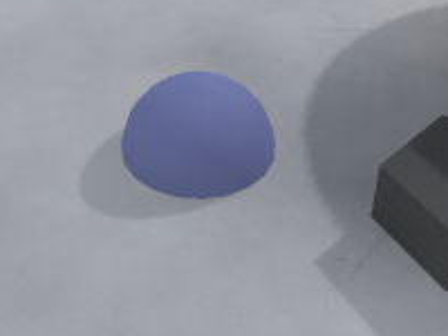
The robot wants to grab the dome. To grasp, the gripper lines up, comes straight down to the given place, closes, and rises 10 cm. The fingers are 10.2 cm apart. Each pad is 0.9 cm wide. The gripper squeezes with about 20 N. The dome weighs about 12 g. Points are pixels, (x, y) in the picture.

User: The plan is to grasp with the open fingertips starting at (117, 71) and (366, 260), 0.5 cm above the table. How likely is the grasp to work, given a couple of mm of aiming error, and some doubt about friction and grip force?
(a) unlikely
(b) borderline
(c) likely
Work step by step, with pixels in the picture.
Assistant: Way in: clear.
The fingers overlap it by 1.6 cm from their tips.
Width at the pads: 4.1 cm
Once gripped, the pads press on it about 15° from head-on.
Weight: about 12 g
Center of mass: (198, 124), 0.0 cm horizontally from the middle of where it's gripped
The pads can hold that.
Answer: c
